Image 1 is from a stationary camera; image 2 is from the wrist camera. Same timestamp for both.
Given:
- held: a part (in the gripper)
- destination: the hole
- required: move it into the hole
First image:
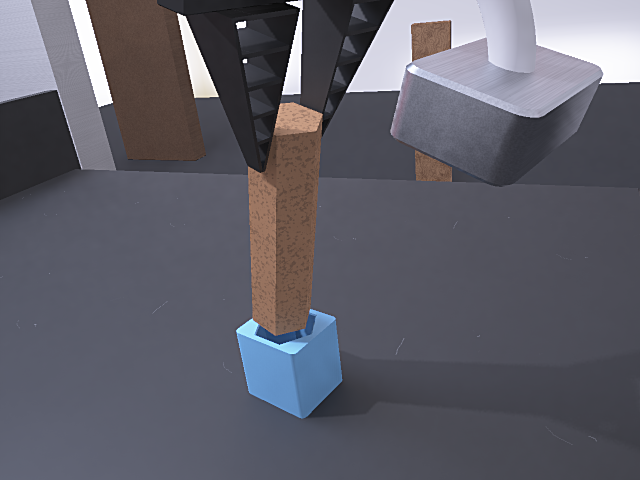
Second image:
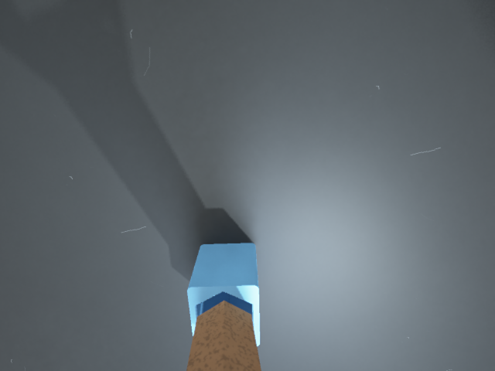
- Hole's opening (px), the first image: [285, 324]
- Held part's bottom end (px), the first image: [282, 313]
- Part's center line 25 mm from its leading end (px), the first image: [282, 282]
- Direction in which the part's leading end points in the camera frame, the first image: [-0.06, 0.79, 0.61]
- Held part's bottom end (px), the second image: [224, 330]
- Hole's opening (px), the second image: [224, 318]
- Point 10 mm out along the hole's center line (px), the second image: [223, 332]
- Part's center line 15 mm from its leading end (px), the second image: [224, 348]
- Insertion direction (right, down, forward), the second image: [0.00, -0.32, 0.95]
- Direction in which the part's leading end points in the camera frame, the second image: [-0.07, -0.06, 1.00]
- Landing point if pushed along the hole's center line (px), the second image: [225, 320]
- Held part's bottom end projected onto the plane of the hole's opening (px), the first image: [283, 324]
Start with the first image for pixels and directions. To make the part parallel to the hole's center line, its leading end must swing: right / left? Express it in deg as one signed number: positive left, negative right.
-7
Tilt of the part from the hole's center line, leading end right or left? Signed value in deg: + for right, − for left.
-7
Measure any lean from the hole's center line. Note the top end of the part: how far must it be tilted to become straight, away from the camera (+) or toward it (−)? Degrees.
14°
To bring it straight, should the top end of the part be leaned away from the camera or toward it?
Lean it 14 degrees away from the camera.
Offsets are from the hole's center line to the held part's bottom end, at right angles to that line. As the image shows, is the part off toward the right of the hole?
No
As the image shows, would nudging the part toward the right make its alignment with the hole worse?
No
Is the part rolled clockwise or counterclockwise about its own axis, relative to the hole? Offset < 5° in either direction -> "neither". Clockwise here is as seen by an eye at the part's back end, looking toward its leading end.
neither
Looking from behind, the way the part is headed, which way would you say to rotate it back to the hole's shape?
Counterclockwise.
